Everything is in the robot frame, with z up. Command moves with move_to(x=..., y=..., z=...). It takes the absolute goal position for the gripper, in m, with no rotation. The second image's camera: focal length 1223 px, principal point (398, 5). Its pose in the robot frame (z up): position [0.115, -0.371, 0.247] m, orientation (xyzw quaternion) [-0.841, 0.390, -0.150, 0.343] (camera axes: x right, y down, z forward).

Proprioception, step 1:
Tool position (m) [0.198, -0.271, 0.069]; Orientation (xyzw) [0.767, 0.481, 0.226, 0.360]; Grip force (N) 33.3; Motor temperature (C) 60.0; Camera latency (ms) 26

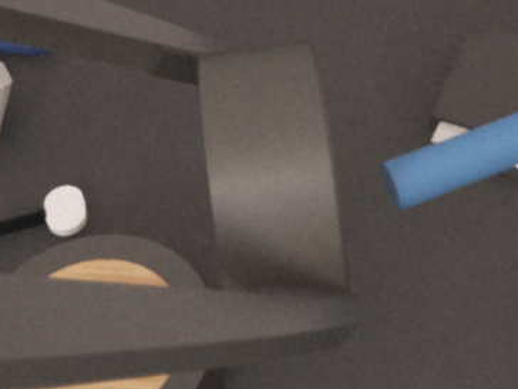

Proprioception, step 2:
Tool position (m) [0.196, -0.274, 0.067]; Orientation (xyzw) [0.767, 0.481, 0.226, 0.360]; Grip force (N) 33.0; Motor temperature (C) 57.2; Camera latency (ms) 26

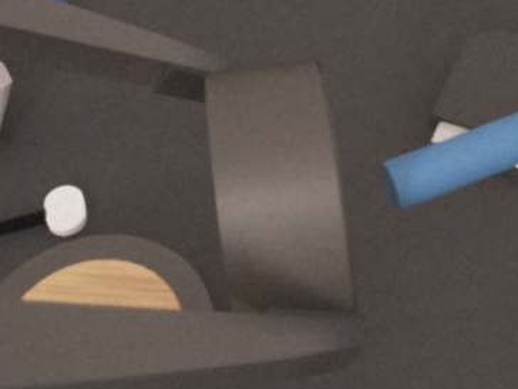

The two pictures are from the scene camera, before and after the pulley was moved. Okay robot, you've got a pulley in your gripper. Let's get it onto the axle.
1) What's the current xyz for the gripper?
[0.196, -0.274, 0.067]
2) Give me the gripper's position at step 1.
[0.198, -0.271, 0.069]
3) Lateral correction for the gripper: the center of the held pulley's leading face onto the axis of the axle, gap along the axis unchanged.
move_to(x=0.195, y=-0.275, z=0.067)
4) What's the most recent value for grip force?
33.0 N
